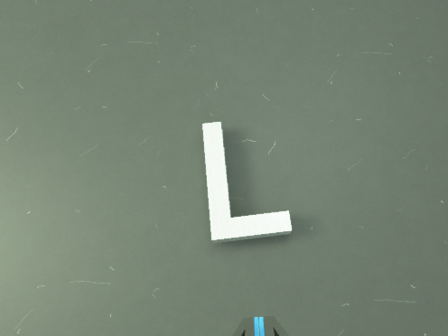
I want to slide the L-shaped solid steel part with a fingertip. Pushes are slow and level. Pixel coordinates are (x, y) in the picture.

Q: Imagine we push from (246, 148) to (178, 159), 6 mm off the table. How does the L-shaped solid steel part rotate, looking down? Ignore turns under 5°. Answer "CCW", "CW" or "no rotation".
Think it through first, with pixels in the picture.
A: In the picture, it goes mostly left.
The center of mass is at (230, 193).
The push's line passes above the center of mass.
Pushing left, above the center of mass, turns it counterclockwise.
Answer: CCW
